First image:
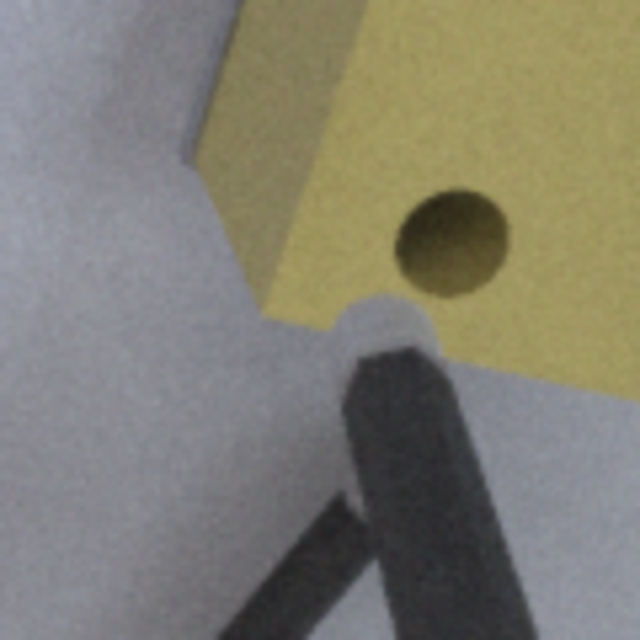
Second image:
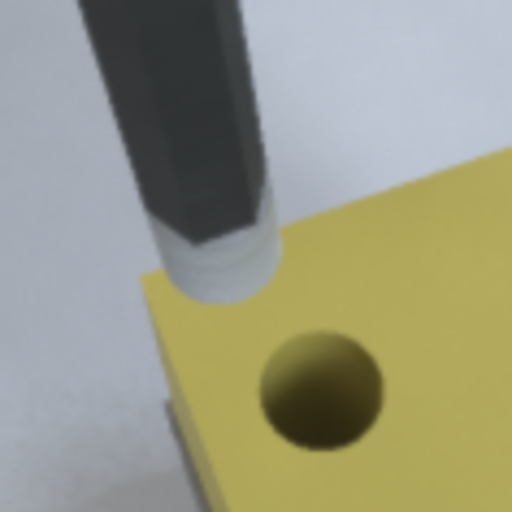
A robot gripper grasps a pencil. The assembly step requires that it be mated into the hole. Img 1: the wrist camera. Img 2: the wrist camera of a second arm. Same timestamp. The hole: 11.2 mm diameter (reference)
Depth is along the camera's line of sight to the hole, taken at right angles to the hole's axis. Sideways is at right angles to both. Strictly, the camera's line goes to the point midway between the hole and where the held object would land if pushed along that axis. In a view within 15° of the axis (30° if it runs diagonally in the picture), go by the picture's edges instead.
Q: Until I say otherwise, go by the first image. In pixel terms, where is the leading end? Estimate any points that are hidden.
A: (380, 339)
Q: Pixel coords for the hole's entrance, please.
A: (452, 244)
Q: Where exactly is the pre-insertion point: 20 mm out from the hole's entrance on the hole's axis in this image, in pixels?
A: (506, 325)
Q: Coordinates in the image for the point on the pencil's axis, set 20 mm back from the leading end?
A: (407, 435)
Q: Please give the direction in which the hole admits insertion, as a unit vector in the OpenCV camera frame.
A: [-0.05, -0.43, 0.90]
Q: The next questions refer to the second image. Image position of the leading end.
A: (222, 253)
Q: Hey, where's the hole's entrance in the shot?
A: (321, 390)
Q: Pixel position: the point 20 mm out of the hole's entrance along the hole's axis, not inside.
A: (325, 323)
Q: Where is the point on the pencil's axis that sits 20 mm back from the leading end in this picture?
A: (193, 135)
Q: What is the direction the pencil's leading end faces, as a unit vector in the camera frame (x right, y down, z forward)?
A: [-0.01, 0.28, 0.96]
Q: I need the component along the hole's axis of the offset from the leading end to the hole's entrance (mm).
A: 17
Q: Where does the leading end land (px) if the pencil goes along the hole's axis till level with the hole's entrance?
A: (229, 316)
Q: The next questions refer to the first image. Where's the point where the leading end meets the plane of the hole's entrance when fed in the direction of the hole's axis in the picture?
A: (344, 272)
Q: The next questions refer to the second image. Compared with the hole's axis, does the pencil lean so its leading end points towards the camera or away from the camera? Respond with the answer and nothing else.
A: towards
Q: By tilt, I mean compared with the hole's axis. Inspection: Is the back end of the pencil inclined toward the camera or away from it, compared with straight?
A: The back end is inclined 5° away from the camera.
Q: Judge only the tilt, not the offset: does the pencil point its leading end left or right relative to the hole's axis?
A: right
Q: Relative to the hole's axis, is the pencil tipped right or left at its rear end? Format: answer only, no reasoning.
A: left
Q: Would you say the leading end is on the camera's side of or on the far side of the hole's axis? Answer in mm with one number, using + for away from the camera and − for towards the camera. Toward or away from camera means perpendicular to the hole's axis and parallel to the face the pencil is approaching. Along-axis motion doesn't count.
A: 7
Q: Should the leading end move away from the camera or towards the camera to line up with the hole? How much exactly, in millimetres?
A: 7 mm towards
